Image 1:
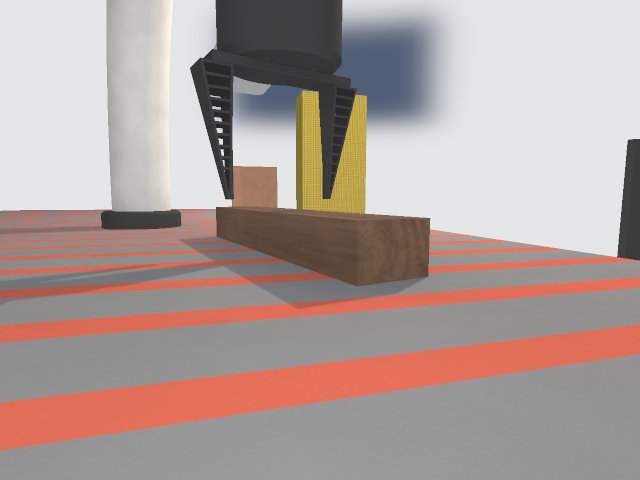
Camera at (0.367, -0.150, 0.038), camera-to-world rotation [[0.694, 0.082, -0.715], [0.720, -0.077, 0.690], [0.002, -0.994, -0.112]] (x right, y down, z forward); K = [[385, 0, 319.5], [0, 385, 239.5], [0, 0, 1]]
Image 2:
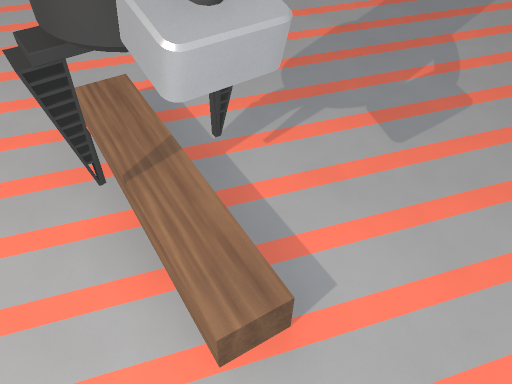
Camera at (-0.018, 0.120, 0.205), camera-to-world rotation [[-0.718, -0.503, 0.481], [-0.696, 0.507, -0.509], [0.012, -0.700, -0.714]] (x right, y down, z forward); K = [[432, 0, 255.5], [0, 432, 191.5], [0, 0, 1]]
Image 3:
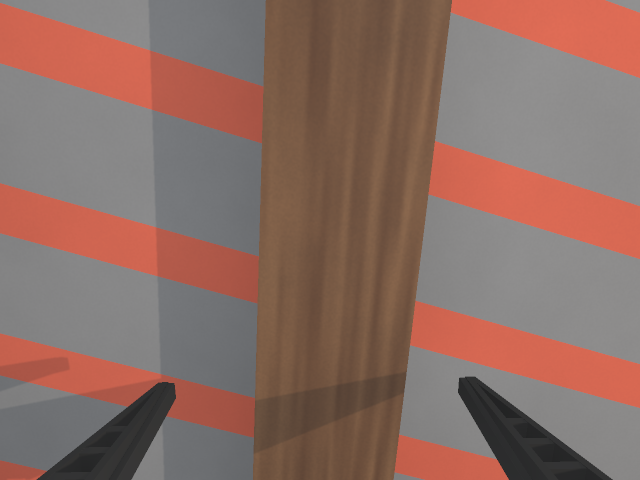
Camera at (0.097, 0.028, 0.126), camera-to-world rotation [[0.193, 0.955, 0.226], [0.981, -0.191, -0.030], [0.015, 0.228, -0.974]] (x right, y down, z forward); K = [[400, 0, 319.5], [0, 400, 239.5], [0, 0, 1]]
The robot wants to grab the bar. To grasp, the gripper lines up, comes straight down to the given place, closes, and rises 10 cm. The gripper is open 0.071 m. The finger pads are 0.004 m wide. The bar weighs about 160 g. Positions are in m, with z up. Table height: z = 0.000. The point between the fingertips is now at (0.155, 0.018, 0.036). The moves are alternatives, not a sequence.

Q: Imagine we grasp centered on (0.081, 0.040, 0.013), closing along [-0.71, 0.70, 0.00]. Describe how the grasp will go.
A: A finger hits the bar on the way in.

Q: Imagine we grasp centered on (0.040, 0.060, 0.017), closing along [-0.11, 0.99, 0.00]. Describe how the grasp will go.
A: A finger catches its edge, and pushes it aside.

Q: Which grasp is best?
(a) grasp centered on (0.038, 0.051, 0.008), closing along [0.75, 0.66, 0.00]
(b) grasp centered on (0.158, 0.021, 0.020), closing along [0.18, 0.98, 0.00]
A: (b)
